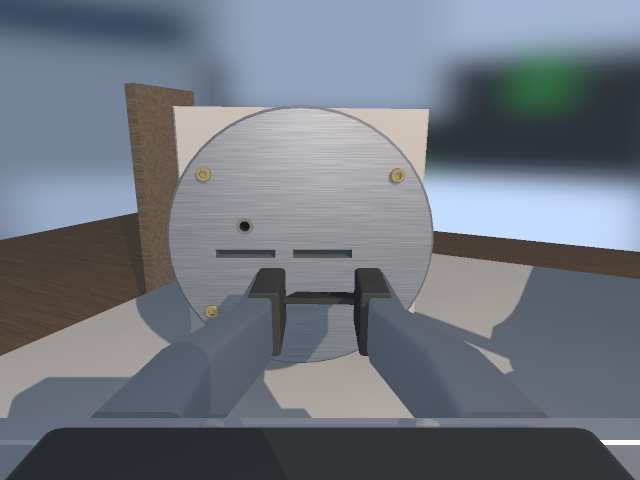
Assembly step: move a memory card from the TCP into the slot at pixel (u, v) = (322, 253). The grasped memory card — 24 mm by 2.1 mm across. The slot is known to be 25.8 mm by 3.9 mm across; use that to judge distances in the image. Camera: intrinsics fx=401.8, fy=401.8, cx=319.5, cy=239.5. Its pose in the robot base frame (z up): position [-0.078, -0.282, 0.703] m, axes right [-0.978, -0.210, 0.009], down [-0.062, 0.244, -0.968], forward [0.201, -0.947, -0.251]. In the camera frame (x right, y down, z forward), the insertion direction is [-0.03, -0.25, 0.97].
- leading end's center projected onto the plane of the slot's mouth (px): (323, 283)
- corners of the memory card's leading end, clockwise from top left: (296, 291), (353, 292), (353, 297), (296, 296)

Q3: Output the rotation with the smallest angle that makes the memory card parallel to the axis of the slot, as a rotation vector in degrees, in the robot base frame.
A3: [-18, -4, 6]
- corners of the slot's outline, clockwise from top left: (293, 249), (352, 249), (351, 258), (293, 258)
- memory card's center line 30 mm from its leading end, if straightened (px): (328, 327)

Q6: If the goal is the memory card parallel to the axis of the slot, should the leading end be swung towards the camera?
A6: yes

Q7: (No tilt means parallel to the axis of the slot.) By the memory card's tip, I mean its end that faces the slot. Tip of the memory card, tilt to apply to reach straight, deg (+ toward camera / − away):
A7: 19°
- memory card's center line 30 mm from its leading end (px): (319, 300)

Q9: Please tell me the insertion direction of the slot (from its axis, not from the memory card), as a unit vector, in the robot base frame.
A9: [0.24, -0.97, 0.00]

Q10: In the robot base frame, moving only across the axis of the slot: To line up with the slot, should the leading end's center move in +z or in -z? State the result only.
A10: +z

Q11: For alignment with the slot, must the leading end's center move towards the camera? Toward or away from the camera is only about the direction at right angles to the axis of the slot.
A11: yes
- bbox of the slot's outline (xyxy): [293, 249, 352, 258]
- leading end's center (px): (325, 294)
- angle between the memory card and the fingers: 20 degrees
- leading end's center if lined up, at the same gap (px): (323, 262)
